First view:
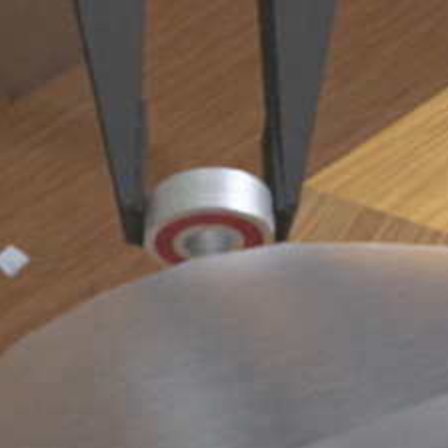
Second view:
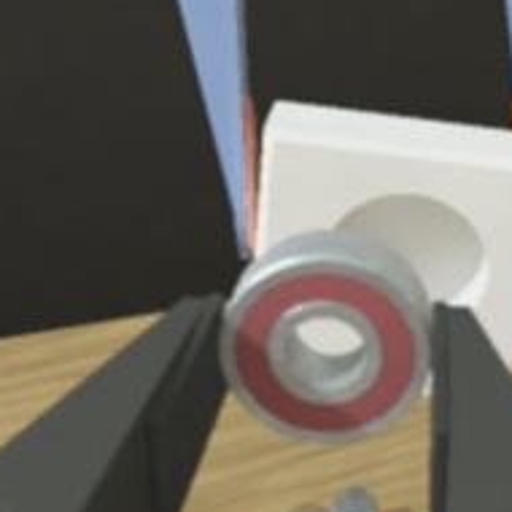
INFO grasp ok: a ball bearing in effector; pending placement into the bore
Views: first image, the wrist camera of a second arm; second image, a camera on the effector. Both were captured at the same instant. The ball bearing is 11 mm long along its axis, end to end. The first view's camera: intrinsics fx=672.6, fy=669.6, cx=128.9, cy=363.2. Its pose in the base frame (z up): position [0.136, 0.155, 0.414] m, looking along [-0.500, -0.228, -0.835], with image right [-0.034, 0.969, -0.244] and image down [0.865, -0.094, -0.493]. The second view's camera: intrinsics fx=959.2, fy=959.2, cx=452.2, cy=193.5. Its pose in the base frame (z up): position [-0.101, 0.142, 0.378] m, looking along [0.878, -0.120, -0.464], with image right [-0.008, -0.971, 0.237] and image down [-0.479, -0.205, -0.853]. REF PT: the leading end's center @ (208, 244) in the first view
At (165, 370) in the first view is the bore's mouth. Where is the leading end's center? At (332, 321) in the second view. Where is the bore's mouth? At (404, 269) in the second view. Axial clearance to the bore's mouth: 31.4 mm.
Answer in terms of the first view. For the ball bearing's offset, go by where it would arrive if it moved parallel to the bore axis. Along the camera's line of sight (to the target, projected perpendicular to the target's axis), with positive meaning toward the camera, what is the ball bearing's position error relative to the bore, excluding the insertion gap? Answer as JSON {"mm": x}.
{"mm": 7}
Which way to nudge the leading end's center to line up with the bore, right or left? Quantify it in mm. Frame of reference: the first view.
left, 11 mm
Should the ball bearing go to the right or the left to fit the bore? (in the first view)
It should go to the left.
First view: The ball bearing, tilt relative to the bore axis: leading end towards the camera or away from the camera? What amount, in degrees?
away, 4 degrees
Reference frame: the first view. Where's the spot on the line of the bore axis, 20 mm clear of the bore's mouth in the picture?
(164, 299)
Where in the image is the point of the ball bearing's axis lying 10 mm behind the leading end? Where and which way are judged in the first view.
(207, 210)
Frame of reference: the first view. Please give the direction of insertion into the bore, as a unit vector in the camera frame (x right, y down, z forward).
[-0.01, 0.90, -0.43]
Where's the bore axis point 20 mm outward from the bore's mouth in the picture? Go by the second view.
(402, 324)
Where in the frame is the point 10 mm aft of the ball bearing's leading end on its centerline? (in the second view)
(326, 351)
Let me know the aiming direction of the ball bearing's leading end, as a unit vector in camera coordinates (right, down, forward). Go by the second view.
[-0.01, -0.34, 0.94]
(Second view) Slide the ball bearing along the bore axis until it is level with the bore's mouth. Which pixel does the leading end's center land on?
(347, 233)
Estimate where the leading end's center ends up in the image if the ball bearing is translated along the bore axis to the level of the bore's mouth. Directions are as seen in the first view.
(213, 356)
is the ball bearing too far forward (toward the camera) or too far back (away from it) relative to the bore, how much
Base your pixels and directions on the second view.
too far forward, 7 mm
